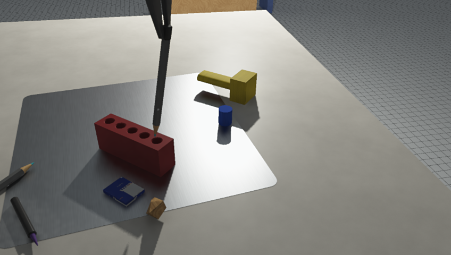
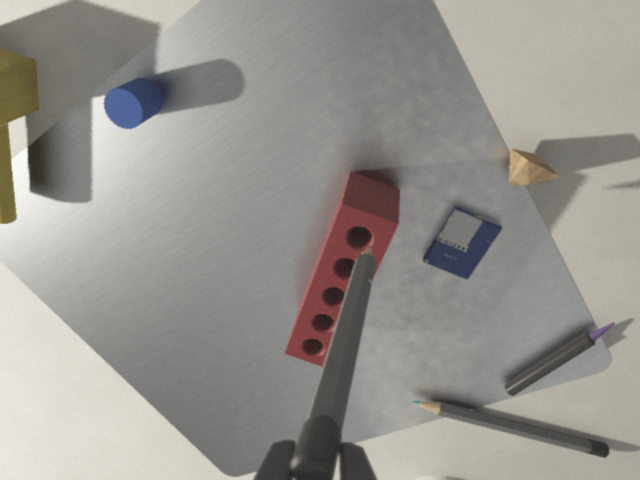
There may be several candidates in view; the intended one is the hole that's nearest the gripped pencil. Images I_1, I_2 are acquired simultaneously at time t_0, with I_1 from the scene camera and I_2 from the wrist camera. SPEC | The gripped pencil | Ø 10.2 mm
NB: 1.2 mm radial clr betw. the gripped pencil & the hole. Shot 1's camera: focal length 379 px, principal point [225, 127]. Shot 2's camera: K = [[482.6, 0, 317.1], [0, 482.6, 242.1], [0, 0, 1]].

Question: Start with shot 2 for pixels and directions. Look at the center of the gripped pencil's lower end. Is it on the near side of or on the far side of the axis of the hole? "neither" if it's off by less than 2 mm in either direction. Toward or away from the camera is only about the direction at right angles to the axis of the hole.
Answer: neither
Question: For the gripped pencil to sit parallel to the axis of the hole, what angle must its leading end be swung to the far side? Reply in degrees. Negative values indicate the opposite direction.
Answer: -10
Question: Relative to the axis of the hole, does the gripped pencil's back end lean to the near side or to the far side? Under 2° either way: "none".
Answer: Near side
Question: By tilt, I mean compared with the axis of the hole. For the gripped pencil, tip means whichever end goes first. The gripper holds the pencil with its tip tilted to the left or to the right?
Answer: The tip is tilted to the right.
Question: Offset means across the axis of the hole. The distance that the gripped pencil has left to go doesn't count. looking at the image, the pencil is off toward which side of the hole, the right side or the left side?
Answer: the right side
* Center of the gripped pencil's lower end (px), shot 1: [154, 136]
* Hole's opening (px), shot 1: [156, 140]
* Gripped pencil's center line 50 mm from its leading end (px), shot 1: [158, 102]
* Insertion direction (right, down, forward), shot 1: [-0.02, 0.83, 0.55]
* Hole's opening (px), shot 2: [359, 238]
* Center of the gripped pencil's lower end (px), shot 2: [369, 247]
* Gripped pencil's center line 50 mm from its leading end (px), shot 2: [358, 292]
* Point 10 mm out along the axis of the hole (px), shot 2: [358, 248]
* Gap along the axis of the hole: 9.7 mm
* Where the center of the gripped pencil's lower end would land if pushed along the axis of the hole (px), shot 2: [370, 237]
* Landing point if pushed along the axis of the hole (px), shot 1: [155, 143]
